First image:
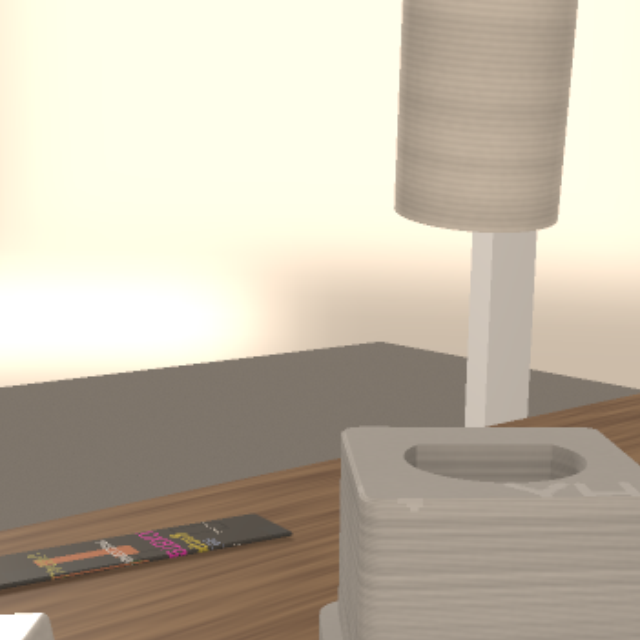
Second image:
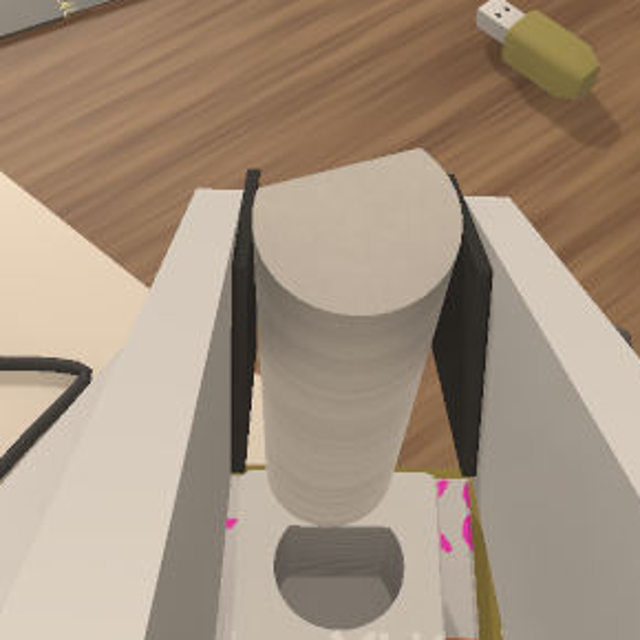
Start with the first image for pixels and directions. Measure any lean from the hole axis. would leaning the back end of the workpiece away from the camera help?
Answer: yes
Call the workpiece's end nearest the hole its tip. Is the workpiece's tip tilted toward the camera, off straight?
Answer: No.
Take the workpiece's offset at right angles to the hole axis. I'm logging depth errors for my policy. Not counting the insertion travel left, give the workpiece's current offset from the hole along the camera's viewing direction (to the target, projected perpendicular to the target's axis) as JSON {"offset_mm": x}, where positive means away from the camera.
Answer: {"offset_mm": 3.4}
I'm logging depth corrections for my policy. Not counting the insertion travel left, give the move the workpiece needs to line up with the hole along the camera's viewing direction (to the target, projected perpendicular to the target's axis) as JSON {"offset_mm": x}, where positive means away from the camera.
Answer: {"offset_mm": -3.4}
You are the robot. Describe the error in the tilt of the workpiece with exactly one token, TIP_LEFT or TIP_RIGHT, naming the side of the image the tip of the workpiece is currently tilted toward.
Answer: TIP_LEFT
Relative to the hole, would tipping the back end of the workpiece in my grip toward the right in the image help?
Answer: No
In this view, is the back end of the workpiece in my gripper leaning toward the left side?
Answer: No
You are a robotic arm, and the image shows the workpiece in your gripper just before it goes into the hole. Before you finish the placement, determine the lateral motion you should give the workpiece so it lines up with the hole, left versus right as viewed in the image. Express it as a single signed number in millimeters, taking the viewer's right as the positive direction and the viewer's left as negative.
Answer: +2.9 mm
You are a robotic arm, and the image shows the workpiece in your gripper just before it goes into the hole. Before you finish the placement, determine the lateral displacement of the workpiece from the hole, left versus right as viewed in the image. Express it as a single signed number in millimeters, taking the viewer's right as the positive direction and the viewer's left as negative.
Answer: -2.9 mm
